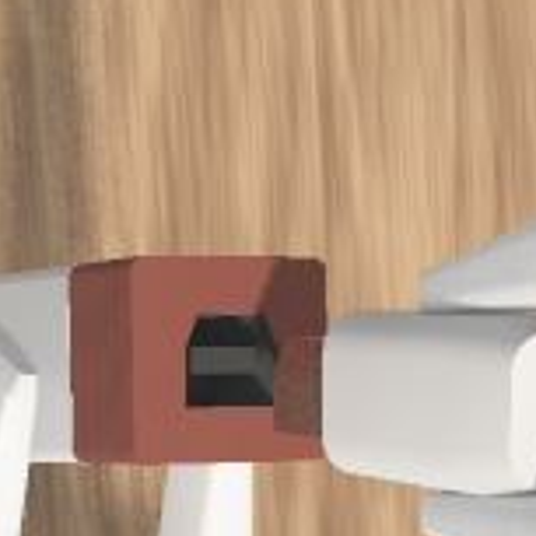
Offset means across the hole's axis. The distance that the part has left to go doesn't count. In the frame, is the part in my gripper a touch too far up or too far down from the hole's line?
down
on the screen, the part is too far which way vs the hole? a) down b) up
a
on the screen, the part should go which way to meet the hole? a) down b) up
b
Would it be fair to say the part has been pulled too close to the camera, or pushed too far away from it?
pushed
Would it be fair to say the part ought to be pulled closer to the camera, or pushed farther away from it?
pulled
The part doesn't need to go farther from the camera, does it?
No, it doesn't.
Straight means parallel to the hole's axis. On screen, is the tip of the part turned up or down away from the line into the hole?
up
